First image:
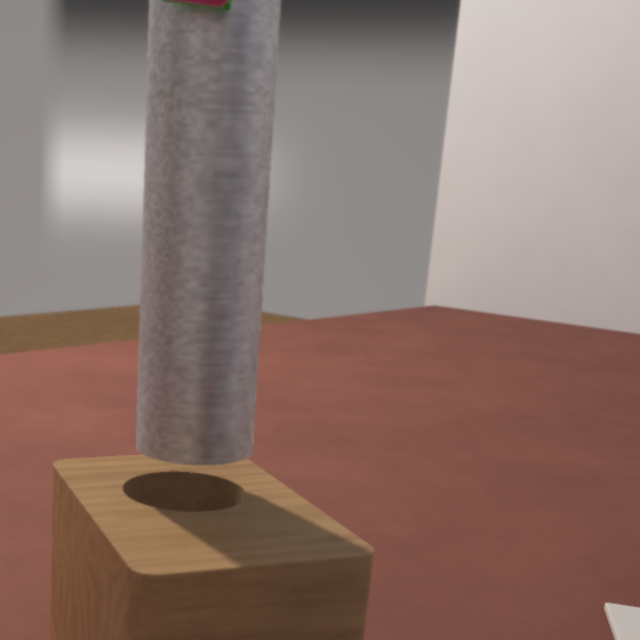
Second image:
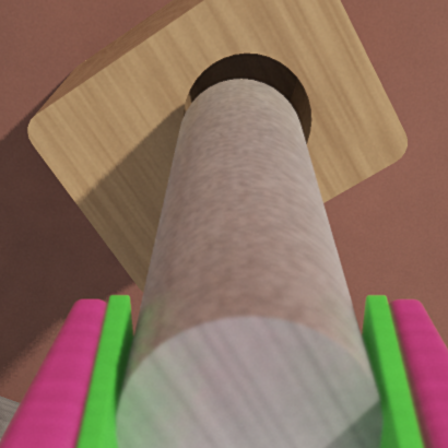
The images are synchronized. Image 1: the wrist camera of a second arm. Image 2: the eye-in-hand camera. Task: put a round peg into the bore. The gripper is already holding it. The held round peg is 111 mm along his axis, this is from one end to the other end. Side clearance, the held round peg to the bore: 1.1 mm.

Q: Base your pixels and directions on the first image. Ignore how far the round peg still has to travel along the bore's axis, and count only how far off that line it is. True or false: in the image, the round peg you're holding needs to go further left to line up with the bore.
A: True
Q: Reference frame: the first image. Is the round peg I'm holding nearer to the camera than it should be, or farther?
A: It's nearer than it should be.
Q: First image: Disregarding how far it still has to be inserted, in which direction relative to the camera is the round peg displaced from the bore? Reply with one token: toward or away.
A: toward
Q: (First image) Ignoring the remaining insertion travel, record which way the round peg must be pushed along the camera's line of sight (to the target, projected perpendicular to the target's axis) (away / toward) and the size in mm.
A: Away, 1.9 mm
